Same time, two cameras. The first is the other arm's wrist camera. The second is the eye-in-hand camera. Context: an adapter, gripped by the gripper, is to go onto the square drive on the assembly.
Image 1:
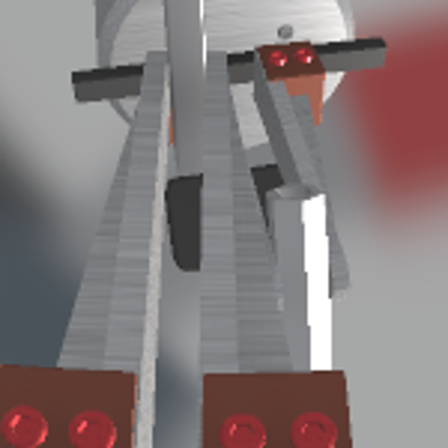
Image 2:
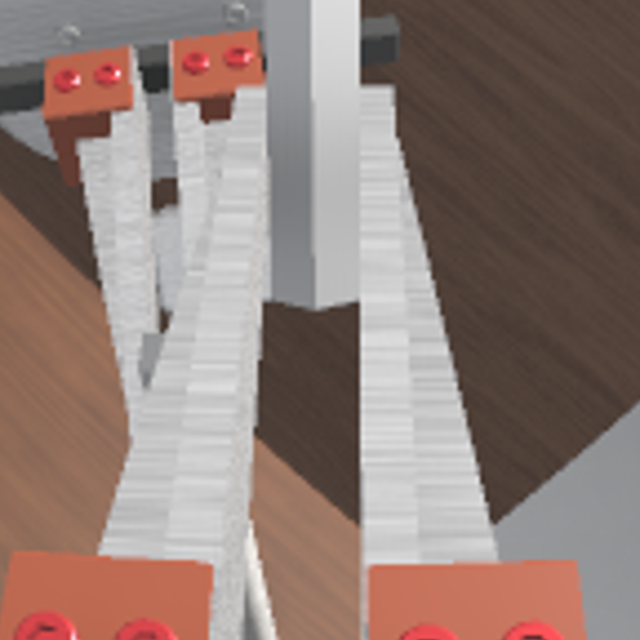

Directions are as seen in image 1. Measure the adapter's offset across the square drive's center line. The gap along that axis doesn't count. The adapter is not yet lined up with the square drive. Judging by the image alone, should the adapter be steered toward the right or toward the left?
Toward the left
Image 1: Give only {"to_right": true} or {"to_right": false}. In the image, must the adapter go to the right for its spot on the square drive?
{"to_right": false}
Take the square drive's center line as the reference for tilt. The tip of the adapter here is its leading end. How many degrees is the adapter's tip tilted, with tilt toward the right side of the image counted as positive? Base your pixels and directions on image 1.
-6°
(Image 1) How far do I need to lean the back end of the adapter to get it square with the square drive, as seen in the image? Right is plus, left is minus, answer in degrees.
-6°
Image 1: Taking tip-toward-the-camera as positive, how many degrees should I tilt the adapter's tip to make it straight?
29 degrees
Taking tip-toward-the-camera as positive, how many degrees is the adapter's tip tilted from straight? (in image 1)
-29 degrees
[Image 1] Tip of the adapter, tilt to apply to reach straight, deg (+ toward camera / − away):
29°
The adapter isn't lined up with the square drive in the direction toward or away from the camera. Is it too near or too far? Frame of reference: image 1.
Too far
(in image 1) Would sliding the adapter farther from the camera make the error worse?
Yes
